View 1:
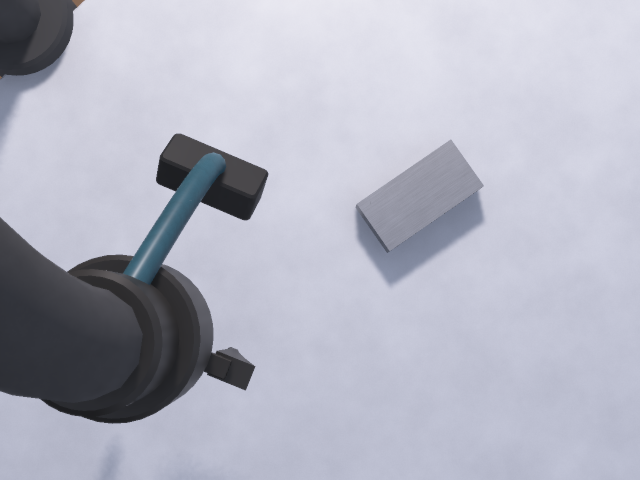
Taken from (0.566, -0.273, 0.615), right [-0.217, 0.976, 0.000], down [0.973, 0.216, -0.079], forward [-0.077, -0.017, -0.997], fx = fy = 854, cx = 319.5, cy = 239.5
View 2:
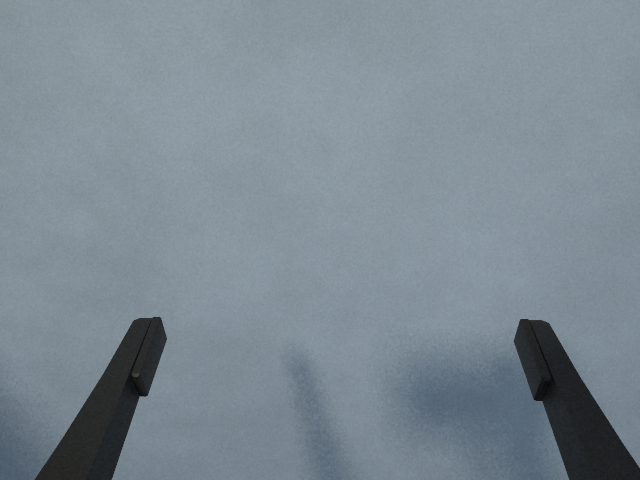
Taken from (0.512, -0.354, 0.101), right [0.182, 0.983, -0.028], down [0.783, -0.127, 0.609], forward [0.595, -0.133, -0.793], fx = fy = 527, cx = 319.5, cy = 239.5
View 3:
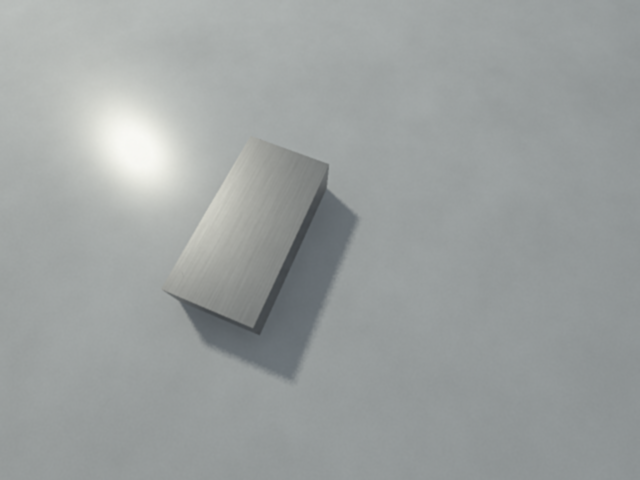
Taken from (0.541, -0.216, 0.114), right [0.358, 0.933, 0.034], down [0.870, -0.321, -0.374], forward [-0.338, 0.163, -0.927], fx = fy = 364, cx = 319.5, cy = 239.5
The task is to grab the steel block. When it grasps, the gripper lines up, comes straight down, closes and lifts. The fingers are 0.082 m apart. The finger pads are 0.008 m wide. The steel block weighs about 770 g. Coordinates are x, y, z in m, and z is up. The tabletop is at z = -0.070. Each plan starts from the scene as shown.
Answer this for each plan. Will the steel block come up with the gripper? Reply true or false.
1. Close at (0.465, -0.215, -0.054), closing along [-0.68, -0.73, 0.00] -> true
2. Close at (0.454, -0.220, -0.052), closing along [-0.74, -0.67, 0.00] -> true
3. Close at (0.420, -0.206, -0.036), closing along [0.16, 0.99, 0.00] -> false
